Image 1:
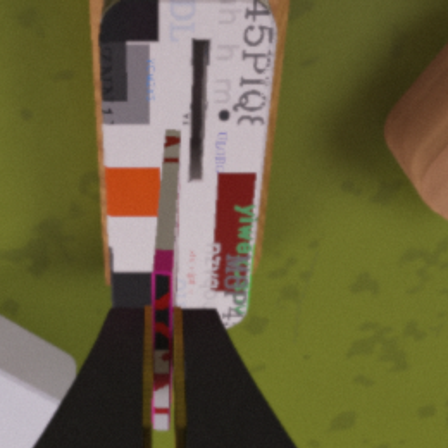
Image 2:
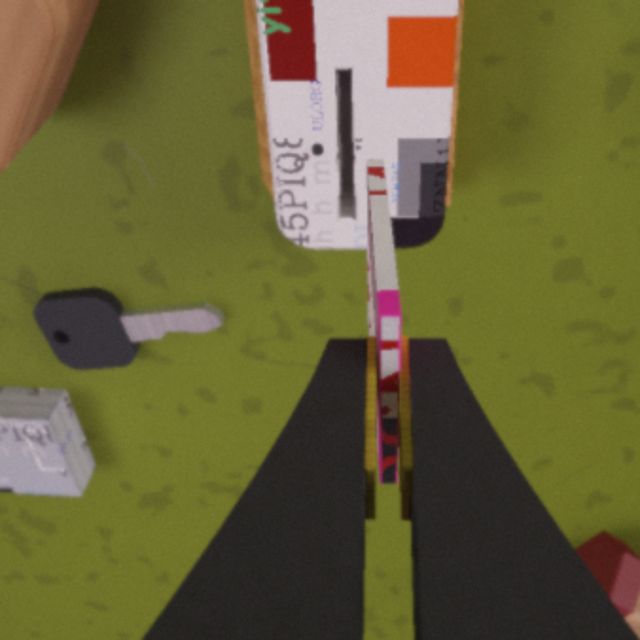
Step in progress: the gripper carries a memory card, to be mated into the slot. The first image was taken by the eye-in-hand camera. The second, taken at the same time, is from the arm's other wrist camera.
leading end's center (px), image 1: (172, 208)
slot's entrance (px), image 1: (198, 114)
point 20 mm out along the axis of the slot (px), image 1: (203, 174)
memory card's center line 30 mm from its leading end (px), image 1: (162, 347)
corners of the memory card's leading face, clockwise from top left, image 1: (165, 128), (181, 129), (177, 277), (164, 277)
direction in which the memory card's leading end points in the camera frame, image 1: [0.05, -0.71, 0.70]
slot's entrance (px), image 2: (345, 148)
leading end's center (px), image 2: (375, 244)
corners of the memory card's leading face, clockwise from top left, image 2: (366, 158), (383, 158), (383, 317), (368, 318)
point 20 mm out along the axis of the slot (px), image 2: (341, 215)
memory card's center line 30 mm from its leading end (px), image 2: (388, 395)
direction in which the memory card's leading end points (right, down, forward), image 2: [-0.05, -0.70, 0.71]
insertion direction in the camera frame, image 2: [0.00, -0.71, 0.71]
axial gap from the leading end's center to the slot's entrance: 28.5 mm
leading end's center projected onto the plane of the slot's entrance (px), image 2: (376, 144)
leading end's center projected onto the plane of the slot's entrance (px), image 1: (169, 119)
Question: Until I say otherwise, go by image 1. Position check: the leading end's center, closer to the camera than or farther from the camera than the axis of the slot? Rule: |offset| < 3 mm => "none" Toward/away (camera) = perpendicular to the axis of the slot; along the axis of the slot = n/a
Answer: none
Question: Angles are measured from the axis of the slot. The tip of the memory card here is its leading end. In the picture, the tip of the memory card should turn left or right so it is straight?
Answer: left
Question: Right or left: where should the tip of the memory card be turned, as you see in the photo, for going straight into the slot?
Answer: left
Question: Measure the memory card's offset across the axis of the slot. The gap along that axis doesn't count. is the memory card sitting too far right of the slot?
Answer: no
